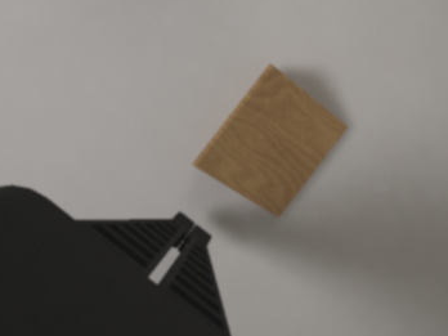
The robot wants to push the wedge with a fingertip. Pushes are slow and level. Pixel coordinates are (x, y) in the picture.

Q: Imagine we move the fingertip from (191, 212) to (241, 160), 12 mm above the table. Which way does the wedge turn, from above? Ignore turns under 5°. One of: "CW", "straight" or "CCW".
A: straight
